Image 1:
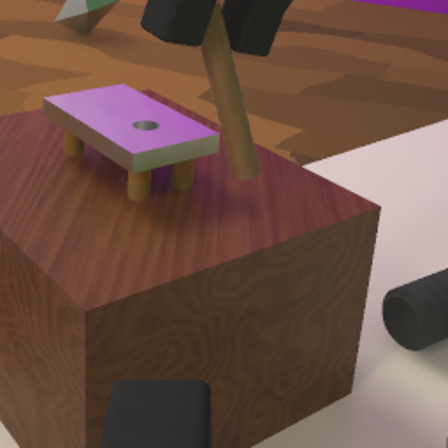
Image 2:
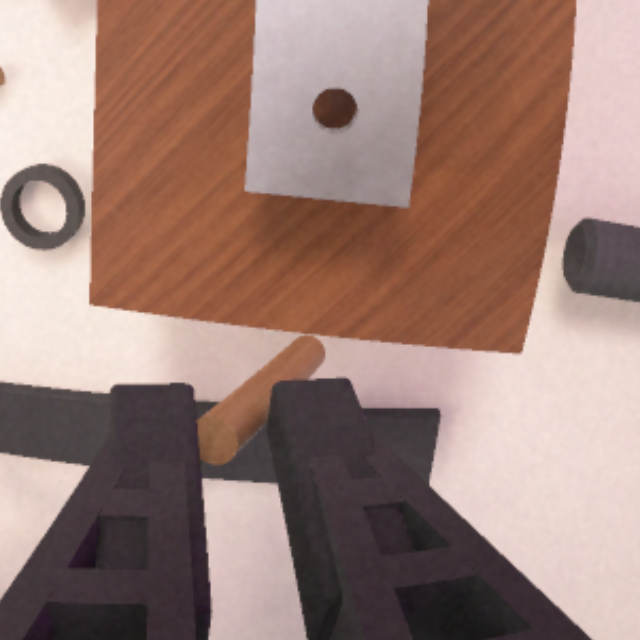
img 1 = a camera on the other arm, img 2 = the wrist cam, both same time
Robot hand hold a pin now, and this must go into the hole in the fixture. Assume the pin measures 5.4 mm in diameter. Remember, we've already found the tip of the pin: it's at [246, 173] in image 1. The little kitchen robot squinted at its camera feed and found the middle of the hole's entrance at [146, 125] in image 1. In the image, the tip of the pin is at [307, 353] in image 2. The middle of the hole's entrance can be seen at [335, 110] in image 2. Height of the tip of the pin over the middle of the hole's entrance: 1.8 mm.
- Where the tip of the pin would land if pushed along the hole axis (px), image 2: [307, 347]
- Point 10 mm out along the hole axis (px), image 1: [147, 82]
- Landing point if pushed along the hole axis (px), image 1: [246, 181]
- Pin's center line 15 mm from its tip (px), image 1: [229, 103]
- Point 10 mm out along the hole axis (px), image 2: [337, 120]

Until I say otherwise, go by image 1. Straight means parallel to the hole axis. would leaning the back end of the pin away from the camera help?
yes

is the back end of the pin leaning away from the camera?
no
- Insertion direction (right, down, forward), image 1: [-0.05, 0.92, 0.38]

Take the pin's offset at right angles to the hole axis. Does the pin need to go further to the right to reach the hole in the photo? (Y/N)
N

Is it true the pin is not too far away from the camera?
Yes

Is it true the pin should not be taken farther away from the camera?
No
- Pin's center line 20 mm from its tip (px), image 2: [261, 397]

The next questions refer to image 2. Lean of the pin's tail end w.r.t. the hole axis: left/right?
Left
